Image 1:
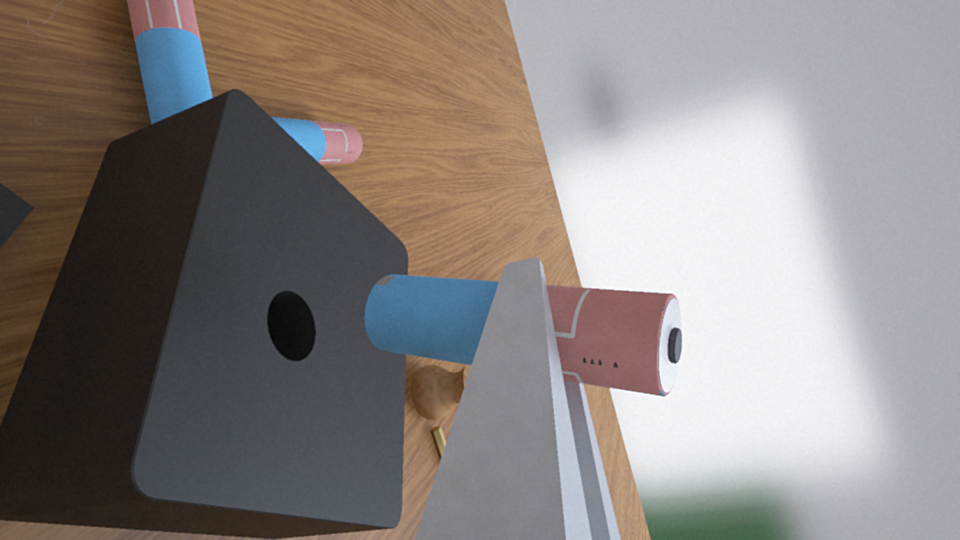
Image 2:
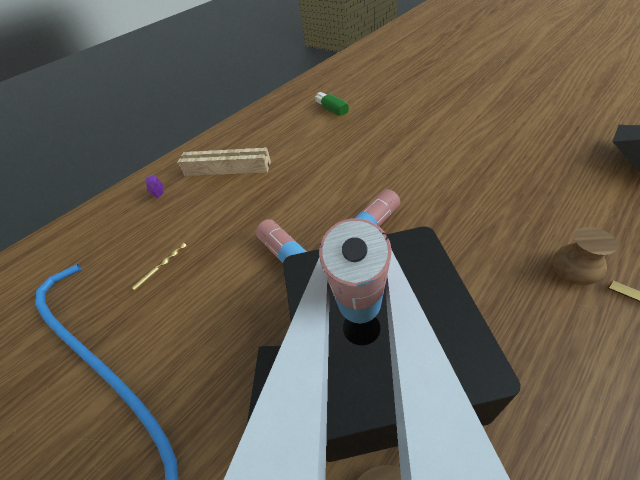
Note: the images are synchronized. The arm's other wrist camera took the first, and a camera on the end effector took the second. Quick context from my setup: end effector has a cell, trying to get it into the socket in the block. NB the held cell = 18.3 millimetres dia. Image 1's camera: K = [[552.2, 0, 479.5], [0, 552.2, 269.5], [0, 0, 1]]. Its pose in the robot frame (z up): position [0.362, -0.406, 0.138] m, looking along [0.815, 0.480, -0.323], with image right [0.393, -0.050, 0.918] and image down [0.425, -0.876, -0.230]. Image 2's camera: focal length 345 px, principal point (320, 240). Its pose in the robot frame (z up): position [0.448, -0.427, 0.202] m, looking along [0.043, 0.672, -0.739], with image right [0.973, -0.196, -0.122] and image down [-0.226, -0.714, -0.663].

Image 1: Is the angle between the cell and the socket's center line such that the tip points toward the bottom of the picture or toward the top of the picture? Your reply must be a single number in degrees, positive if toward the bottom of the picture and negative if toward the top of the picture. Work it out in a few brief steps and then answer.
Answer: Tip at (390, 312)
50 mm back along its center line: (590, 335)
If it were straight, that would be at (597, 263)
The difference has a component of 64.8 px toward the bottom of the picture
At about 5.01 px/mm, that's 64.8 / 5.01 = 12.9 mm
Its back end leans asin(12.9 / 50) = 15° that way, so its tip points toward the top of the picture
Answer: -15
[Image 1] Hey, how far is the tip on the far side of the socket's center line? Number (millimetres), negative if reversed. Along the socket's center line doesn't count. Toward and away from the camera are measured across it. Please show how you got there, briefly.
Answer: Image 1: tip at (390, 312), socket at (292, 325)
Image 2: tip at (359, 301), socket at (361, 327)
Let g be the gap along the axis, d the offset away from image 1's camera, and s the offset downward in image 1
s ≈ 2.5 mm
In image 1 it looks 22.1 mm out along the axis: 0.78 g + 0.62 d - 0.01 s = 22.1
In image 2 it looks -0.1 mm across the axis (right is positive): 0.75 d + 0.66 s = -0.1
Solving: g = 30.2 mm, d = -2.3 mm
Answer: -2.3
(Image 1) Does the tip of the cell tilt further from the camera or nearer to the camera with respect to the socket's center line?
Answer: further
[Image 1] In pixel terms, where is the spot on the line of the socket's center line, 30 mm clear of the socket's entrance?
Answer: (392, 301)
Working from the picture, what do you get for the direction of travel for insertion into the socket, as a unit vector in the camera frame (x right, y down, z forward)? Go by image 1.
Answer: [-0.92, 0.23, 0.32]
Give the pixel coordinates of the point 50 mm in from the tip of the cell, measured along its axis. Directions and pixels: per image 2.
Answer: (356, 267)
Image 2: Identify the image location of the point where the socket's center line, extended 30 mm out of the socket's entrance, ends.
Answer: (359, 294)
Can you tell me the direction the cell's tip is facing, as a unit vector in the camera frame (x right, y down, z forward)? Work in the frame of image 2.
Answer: [0.12, 0.36, 0.92]
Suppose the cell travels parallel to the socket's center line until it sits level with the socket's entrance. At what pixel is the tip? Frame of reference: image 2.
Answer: (361, 334)
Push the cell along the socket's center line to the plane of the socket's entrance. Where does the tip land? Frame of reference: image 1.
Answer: (289, 336)
